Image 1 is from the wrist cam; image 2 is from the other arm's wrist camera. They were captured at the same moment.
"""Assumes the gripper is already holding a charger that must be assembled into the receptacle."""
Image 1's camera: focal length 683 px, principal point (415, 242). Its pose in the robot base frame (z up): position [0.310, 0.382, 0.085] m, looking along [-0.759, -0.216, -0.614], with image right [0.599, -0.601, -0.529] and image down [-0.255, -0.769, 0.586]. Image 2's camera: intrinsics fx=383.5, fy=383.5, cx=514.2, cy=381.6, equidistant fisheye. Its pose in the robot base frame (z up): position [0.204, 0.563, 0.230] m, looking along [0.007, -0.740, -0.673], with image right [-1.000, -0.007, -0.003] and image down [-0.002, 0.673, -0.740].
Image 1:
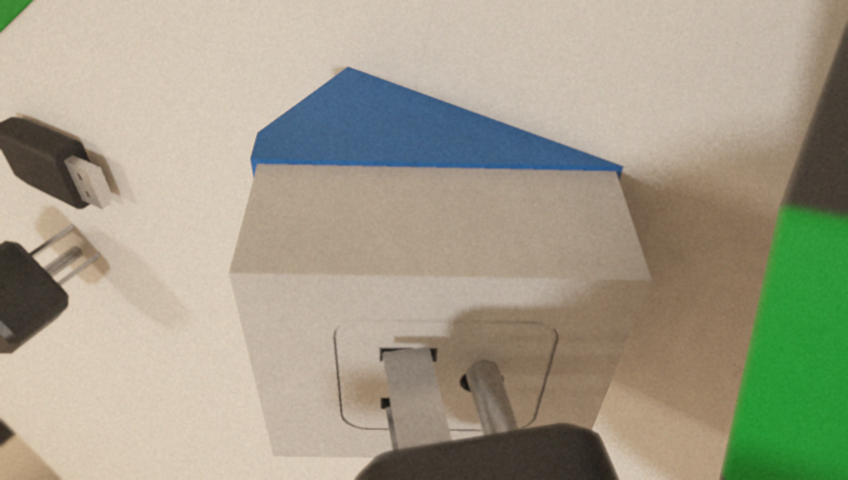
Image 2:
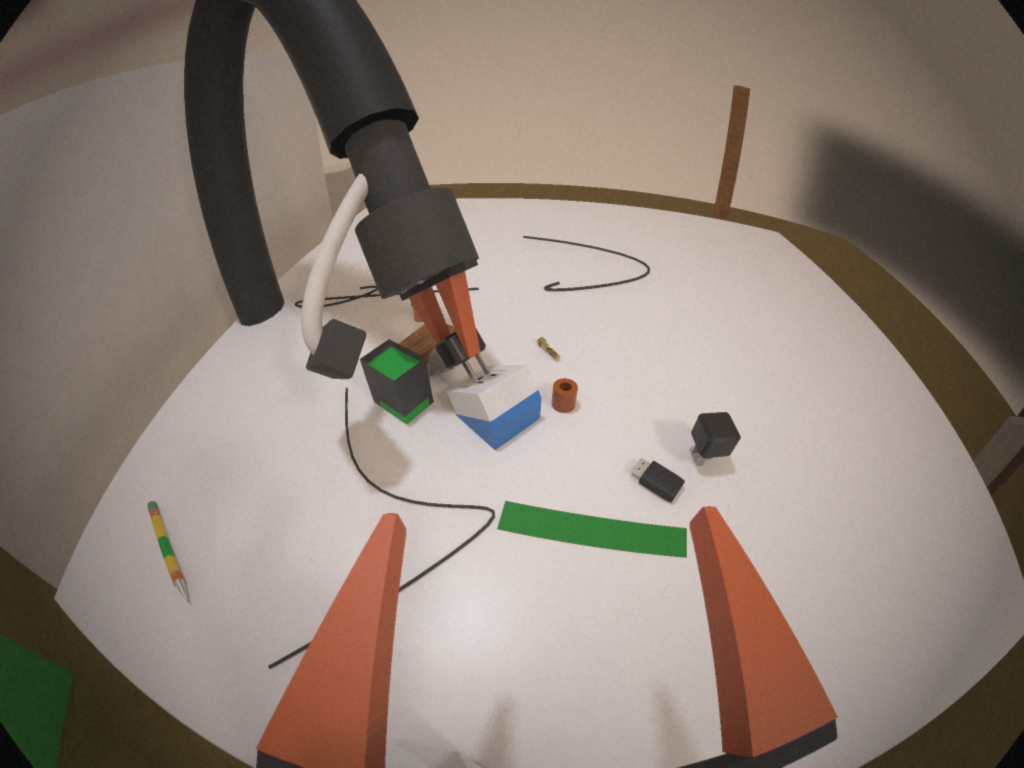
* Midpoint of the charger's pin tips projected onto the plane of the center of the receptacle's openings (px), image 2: (479, 380)
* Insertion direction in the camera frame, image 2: [0.36, 0.89, 0.28]
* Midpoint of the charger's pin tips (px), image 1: (441, 374)
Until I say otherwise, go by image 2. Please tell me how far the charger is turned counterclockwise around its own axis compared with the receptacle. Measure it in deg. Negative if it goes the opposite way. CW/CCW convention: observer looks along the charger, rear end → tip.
+1.5
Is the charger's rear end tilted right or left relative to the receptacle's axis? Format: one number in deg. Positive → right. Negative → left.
-7.0
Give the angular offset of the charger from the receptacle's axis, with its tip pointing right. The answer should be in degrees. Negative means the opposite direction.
+7.0
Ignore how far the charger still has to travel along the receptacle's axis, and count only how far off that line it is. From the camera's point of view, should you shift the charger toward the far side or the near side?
The far side
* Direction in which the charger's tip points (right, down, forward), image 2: [0.49, 0.86, 0.16]
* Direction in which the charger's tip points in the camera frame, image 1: [-0.18, -0.66, 0.73]
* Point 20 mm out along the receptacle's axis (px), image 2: (473, 355)
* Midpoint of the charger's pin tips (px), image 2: (479, 379)
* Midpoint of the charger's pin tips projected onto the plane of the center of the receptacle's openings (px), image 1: (441, 365)
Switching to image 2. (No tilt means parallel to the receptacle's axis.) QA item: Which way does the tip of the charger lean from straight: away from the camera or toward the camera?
The tip leans 7.8° toward the camera.
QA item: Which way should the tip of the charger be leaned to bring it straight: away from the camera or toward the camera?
The tip should be leaned 7.8° away from the camera.
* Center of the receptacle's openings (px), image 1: (442, 380)
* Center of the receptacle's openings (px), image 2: (483, 378)
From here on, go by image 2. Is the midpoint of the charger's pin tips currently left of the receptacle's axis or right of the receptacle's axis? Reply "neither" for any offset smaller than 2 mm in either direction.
Left
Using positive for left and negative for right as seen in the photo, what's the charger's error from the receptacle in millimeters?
+3.3 mm
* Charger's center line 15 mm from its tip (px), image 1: (465, 469)
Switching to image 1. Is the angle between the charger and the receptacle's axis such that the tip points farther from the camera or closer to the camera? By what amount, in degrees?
Farther, 2.0°
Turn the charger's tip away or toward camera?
toward
